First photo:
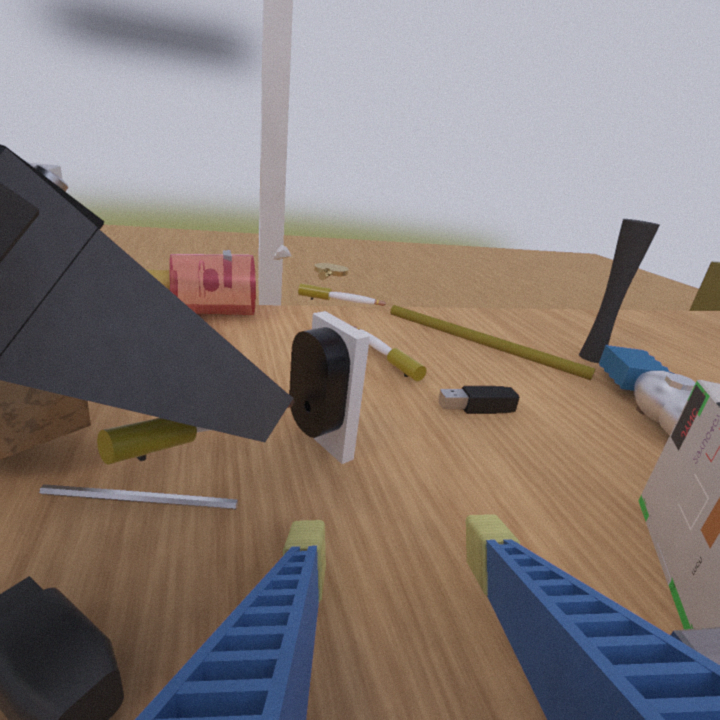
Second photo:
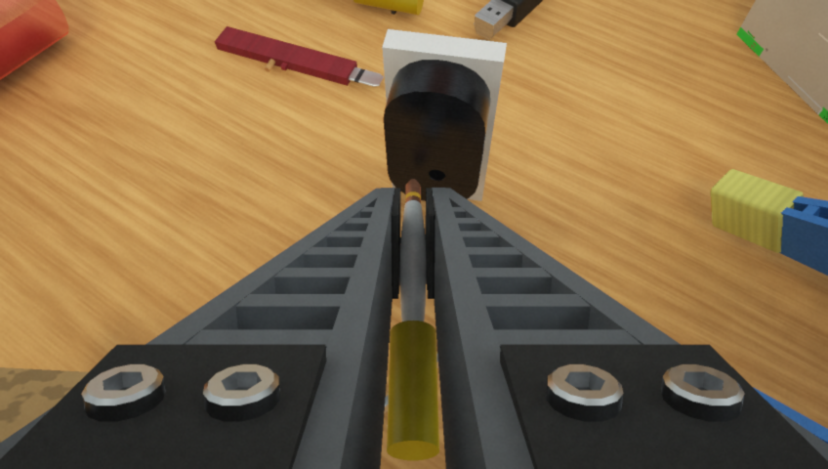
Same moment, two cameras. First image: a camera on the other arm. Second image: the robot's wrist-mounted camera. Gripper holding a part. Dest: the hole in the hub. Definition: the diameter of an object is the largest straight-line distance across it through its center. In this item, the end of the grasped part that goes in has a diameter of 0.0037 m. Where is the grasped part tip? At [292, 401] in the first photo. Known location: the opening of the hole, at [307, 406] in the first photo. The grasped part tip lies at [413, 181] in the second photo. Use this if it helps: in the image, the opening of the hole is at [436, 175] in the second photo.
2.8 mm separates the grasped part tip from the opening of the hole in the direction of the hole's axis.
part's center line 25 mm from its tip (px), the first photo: [238, 414]
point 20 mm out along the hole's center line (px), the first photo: [258, 421]
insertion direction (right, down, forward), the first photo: [0.77, -0.19, 0.61]
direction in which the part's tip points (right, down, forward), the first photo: [0.61, -0.10, 0.79]
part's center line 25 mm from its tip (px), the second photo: [413, 259]
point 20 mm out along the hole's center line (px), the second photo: [423, 243]
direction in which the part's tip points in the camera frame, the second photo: [0.00, -0.75, 0.66]
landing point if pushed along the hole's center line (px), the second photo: [415, 172]
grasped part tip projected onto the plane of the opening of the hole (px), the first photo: [299, 399]
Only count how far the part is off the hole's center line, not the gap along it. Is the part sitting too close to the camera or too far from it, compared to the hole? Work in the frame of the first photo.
Too far
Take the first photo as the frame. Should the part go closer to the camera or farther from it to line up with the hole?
Closer
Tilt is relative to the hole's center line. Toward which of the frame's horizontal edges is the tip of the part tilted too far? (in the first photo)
Toward the bottom edge
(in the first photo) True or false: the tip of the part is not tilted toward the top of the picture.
True
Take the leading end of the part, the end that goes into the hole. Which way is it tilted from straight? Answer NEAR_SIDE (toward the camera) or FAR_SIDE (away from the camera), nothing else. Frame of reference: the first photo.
FAR_SIDE
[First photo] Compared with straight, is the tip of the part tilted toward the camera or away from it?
The tip is tilted 15° away from the camera.
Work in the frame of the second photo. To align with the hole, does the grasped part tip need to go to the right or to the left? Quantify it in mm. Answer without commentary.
right, 5.5 mm
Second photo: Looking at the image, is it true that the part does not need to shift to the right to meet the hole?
No
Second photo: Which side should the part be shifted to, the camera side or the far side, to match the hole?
The camera side, 0.7 mm.
